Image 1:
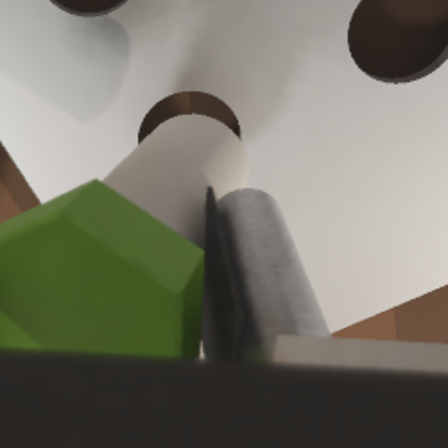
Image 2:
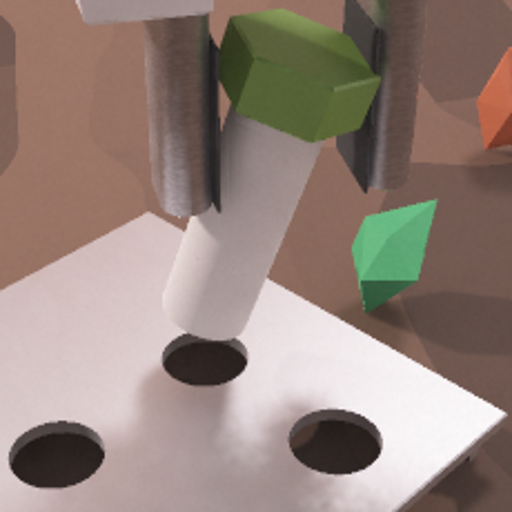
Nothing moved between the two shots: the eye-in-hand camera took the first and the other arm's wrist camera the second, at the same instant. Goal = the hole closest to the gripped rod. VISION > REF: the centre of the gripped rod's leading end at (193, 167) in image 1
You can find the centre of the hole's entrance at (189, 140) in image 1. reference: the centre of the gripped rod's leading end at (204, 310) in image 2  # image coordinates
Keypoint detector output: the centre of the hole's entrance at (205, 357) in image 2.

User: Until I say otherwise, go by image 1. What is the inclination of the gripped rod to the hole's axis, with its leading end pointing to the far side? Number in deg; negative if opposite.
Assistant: 9
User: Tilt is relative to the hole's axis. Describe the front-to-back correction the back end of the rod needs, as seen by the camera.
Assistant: Leaning away from the camera
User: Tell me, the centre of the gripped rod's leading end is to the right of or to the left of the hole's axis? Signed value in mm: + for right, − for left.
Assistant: -0.1
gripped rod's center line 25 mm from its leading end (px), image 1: (150, 223)
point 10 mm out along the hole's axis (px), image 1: (193, 163)
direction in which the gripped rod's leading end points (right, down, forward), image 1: [0.36, -0.32, 0.88]
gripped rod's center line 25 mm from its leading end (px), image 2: (245, 204)
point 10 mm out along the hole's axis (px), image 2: (204, 317)
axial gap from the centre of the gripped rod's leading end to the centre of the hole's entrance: 11.7 mm
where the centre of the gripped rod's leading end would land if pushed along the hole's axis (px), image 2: (205, 357)
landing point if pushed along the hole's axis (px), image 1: (188, 140)
